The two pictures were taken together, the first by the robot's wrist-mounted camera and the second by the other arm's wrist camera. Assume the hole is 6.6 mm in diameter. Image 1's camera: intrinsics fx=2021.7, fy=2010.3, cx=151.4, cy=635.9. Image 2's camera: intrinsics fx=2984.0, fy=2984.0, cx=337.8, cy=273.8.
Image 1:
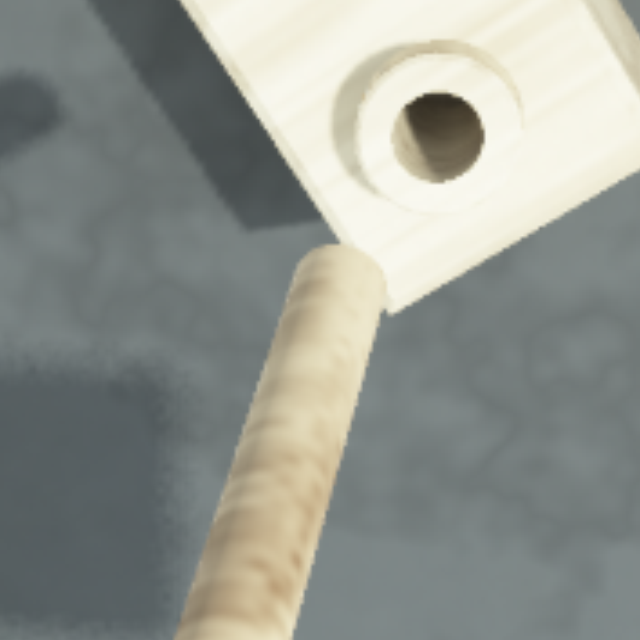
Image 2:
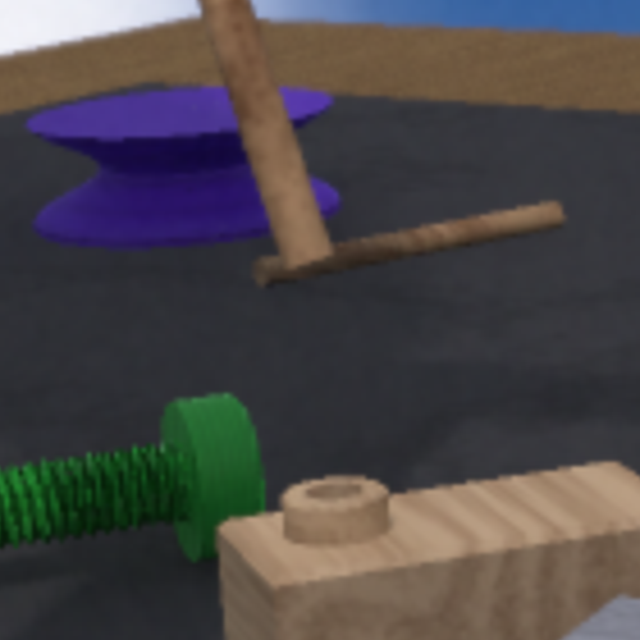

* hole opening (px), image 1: [437, 137]
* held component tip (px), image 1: [340, 283]
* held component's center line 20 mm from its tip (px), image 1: [277, 493]
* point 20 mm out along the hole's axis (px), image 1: [422, 221]
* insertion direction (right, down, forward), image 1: [0.17, -0.48, 0.86]
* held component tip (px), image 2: [309, 261]
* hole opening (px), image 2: [334, 491]
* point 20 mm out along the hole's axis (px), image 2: [321, 315]
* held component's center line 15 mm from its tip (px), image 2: [267, 132]
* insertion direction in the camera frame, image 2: [0.07, 0.98, 0.21]
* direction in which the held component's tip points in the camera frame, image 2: [0.31, 0.95, 0.04]
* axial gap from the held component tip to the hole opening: 25.0 mm
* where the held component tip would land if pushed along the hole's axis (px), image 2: [325, 479]
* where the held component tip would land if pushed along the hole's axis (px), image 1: [371, 170]
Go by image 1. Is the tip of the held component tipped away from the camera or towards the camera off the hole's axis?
towards
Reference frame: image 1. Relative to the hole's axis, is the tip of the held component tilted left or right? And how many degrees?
2° right
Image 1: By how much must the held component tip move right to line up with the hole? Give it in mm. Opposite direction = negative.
4.0
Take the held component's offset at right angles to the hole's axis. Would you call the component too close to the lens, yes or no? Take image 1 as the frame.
No
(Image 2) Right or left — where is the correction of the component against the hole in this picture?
Right
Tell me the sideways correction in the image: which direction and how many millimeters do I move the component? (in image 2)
Right, 0.9 mm
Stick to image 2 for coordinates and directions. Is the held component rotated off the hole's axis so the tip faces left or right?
right
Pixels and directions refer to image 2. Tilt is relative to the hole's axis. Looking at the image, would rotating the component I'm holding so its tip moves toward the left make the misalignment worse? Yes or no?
No
